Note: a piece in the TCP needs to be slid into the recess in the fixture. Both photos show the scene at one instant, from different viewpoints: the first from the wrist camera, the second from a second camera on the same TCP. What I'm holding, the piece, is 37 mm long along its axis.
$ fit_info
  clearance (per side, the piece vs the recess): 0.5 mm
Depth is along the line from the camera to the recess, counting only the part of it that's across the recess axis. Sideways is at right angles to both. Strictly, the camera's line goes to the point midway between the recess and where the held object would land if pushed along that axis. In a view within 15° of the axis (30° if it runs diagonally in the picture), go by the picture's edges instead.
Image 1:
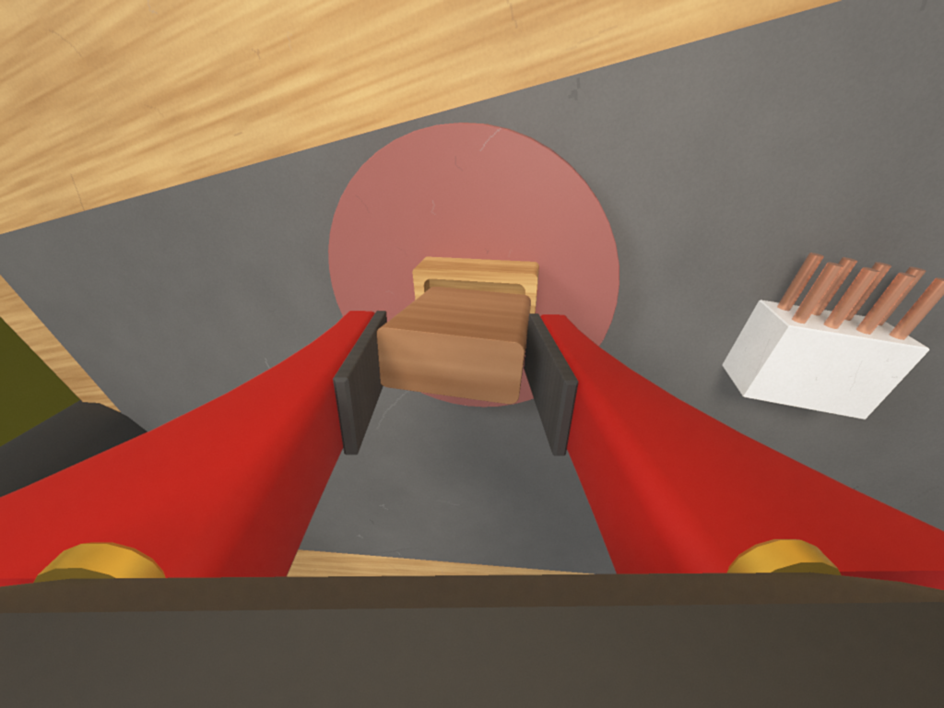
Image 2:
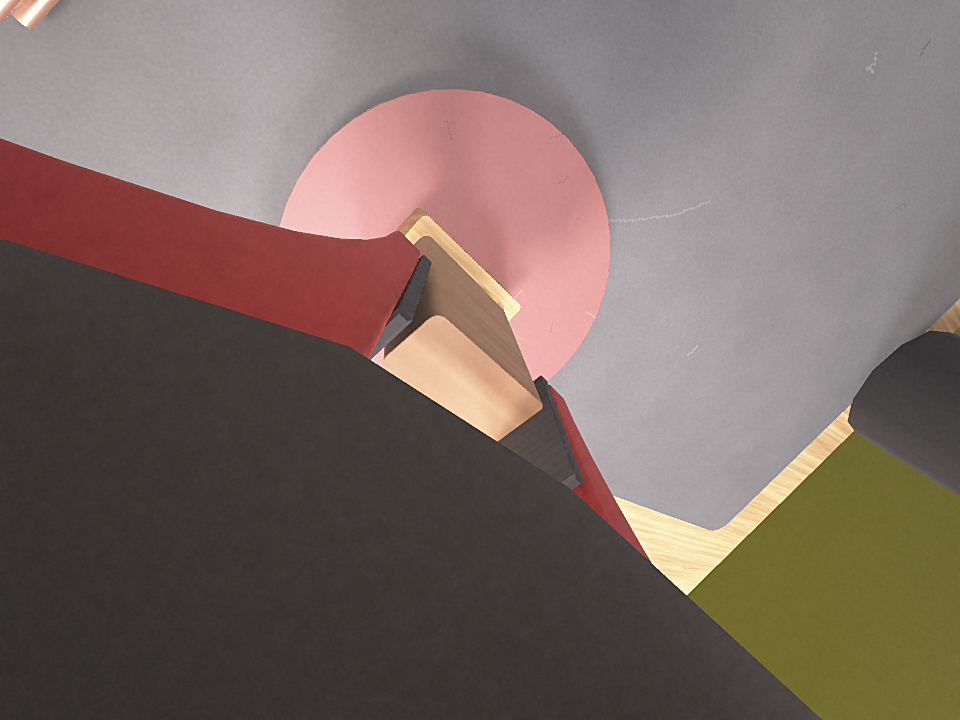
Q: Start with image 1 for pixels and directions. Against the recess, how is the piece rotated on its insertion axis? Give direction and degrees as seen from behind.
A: Clockwise 2°
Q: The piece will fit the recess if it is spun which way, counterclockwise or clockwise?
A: counterclockwise
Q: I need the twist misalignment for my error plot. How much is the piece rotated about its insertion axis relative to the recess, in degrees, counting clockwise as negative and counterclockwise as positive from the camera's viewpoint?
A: -2°
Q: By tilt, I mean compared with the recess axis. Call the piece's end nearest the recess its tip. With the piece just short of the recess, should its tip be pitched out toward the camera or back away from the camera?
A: Out toward the camera
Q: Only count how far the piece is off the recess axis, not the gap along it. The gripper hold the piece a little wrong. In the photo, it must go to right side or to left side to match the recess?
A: Left side
